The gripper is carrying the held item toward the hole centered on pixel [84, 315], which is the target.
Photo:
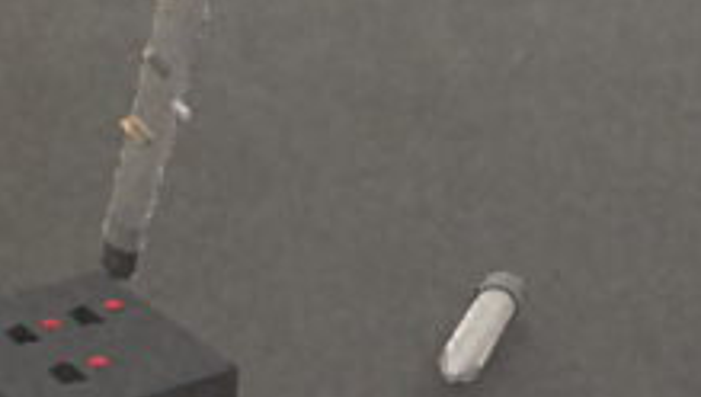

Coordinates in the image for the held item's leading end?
(114, 269)

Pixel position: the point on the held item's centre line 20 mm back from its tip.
(145, 149)

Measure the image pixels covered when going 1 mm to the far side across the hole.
3.7

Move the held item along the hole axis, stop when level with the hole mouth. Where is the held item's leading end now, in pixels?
(114, 289)

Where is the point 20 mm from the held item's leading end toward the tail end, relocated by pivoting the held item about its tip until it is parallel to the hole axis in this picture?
(112, 129)

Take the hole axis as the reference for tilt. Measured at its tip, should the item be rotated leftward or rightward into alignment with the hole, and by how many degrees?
Rightward, 11°

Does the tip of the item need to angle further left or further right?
Further right

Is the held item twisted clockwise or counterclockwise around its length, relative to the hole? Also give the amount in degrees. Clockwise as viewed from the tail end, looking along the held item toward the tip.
Unclear from this view: probably between 26° clockwise and 13° counterclockwise. I'd look again from closer, or from another side.

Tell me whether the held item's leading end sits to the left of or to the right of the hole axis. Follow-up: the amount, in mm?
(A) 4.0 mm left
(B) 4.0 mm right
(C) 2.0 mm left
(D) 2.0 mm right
B

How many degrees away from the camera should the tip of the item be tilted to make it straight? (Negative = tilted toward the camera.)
-15°

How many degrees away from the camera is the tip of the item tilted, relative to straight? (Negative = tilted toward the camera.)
15°

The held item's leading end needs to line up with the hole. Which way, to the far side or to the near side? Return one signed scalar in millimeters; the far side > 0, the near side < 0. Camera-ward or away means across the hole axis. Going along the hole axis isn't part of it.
-7.3

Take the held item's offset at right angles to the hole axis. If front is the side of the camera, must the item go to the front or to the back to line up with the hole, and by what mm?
To the front, 7.3 mm.

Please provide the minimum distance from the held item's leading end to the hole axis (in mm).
8.3 mm
